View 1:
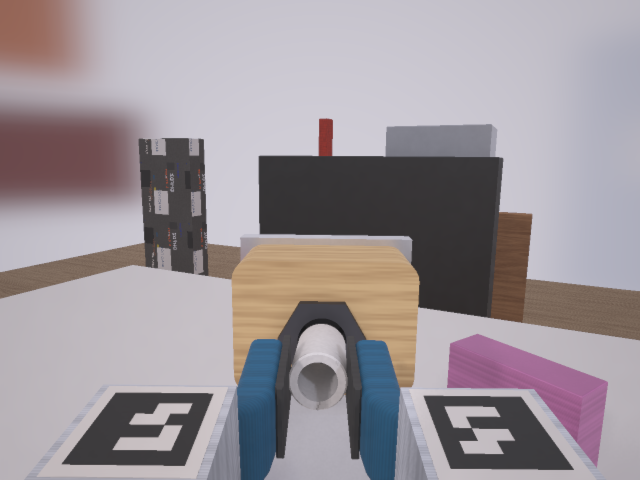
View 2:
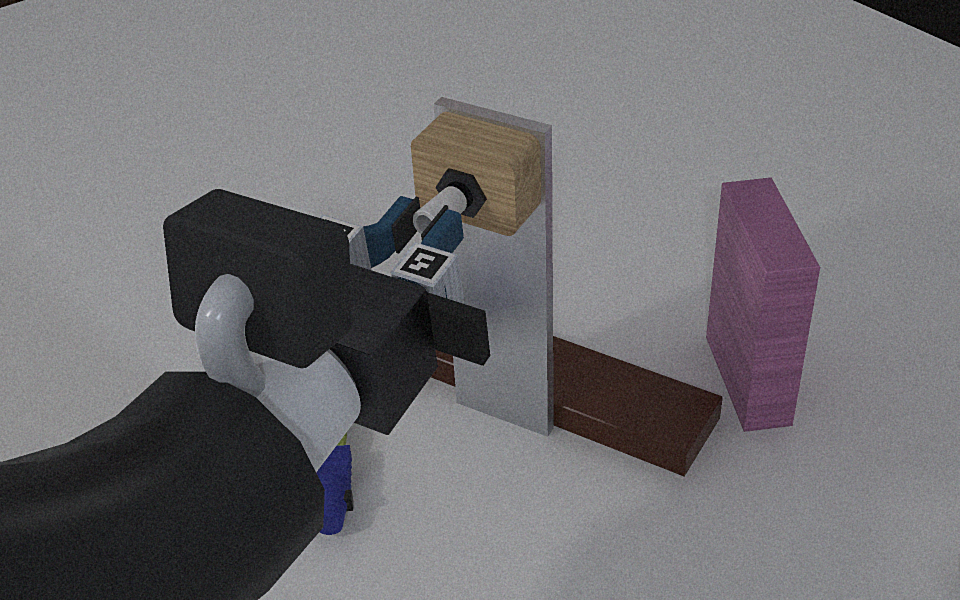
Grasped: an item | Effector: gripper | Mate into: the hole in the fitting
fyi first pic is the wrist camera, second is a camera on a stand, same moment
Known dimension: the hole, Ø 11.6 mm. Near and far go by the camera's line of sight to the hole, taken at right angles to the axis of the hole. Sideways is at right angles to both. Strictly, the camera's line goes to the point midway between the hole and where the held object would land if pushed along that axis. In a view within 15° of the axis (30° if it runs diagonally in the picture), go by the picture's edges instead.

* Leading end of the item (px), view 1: (321, 347)
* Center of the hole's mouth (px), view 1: (321, 341)
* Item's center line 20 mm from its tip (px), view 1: (317, 381)
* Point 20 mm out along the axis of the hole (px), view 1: (320, 382)
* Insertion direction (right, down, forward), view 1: [0.02, -0.18, 0.98]
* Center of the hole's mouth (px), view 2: (459, 194)
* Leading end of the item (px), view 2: (454, 199)
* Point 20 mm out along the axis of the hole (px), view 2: (432, 223)
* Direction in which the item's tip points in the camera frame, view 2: [0.51, -0.49, 0.71]
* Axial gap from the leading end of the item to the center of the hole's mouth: 4.0 mm
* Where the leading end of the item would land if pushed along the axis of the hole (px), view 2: (459, 194)
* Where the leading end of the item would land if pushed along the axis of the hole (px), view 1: (321, 340)

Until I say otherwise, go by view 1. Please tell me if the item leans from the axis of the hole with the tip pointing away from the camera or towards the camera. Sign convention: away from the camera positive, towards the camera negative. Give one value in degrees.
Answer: 6.0

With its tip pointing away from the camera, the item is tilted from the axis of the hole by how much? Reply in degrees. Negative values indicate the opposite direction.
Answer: 6.0

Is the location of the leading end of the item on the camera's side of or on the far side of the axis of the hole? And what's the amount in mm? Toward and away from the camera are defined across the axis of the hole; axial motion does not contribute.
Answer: Camera's side, 0.3 mm

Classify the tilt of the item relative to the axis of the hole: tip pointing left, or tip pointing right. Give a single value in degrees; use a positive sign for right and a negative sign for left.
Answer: 1.4

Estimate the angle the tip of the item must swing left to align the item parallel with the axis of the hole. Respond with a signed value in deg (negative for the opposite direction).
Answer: 1.4

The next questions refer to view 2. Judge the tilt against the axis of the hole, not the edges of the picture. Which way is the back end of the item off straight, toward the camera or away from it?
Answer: Toward the camera, by 4.1°.

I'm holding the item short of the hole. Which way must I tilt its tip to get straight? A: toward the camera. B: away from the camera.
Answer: A
